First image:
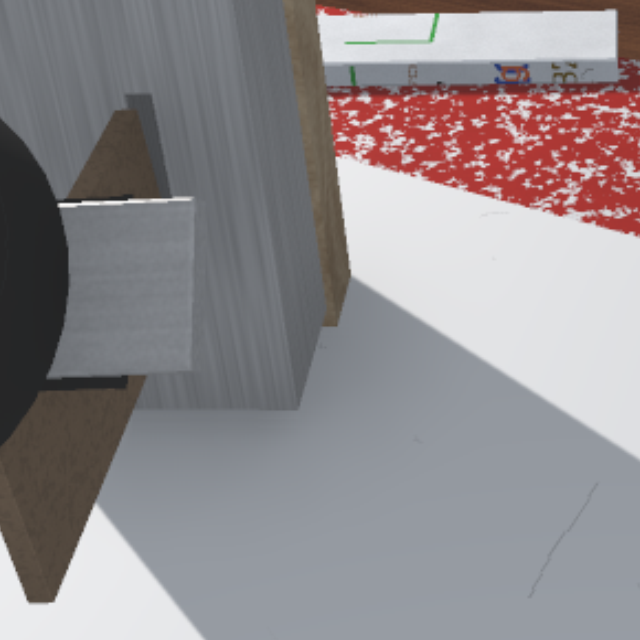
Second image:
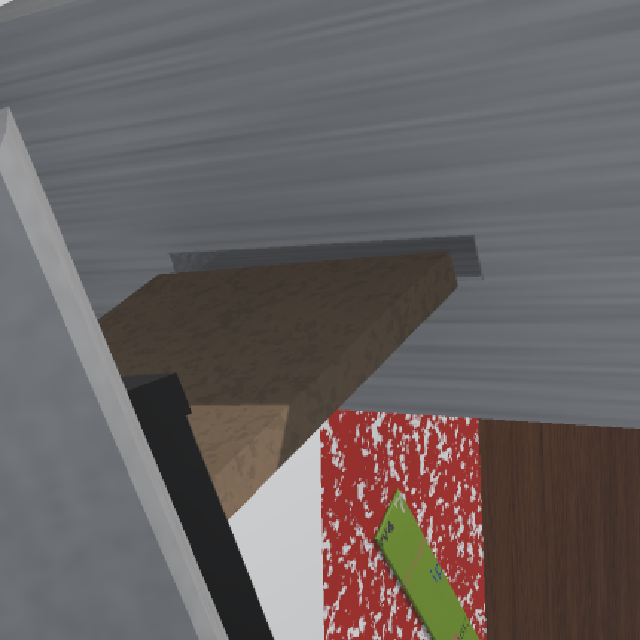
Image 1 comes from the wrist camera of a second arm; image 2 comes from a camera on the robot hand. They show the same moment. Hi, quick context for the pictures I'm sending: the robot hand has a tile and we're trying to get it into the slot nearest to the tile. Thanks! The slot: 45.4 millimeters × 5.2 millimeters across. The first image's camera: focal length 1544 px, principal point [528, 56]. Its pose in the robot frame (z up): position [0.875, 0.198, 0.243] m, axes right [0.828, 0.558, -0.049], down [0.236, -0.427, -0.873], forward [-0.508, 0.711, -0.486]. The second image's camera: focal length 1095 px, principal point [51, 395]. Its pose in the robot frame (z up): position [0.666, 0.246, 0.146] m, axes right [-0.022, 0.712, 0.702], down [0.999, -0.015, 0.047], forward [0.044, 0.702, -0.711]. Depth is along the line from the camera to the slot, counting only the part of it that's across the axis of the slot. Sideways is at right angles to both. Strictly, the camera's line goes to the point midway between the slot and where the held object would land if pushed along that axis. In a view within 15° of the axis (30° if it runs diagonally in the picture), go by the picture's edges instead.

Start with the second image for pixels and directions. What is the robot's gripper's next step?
Twist the tile 3° clockwise, as seen from its tail end. Then guide it straight in.
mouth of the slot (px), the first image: [156, 188]
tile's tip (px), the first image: [151, 199]
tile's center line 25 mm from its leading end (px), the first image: [114, 277]
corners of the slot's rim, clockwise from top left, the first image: [125, 95], [150, 95], [186, 276], [162, 276]
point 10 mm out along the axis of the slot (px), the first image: [143, 216]
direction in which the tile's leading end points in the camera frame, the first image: [0.07, -0.52, 0.85]
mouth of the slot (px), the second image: [307, 265]
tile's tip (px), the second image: [292, 279]
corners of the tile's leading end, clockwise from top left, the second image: [159, 273], [449, 250], [459, 285], [169, 301]
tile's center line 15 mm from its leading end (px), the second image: [227, 333]
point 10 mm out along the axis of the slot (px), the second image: [268, 300]
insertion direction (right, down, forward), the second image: [0.63, -0.52, 0.58]
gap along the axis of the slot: 4.0 mm
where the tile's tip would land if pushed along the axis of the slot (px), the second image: [307, 265]
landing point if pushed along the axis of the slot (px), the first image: [156, 189]
